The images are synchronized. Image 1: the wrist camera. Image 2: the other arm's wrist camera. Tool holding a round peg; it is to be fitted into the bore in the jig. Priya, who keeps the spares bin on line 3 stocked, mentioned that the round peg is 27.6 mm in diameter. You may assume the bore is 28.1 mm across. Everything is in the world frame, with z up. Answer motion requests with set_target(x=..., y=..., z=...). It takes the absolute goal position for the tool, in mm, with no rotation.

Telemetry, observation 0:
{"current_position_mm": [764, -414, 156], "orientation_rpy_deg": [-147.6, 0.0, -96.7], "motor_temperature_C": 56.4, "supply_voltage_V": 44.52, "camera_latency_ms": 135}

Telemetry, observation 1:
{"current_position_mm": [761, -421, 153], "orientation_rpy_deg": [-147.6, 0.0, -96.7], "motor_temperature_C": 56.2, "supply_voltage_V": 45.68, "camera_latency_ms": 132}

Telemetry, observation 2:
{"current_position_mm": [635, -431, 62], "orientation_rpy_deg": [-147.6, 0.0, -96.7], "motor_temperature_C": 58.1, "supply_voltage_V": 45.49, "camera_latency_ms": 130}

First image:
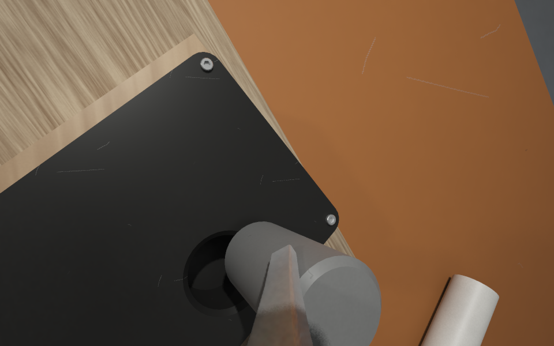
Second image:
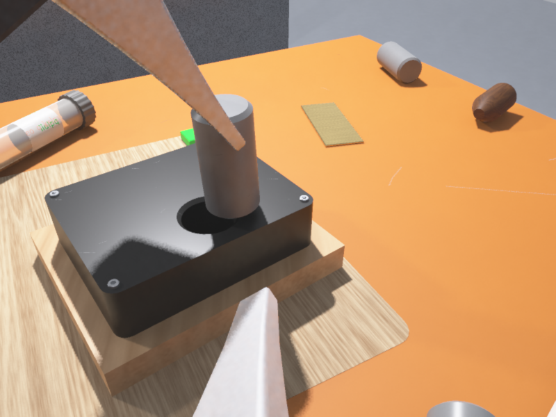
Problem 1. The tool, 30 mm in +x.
set_target(x=665, y=-431, z=62)

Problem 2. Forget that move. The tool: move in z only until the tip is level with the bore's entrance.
set_target(x=635, y=-431, z=59)
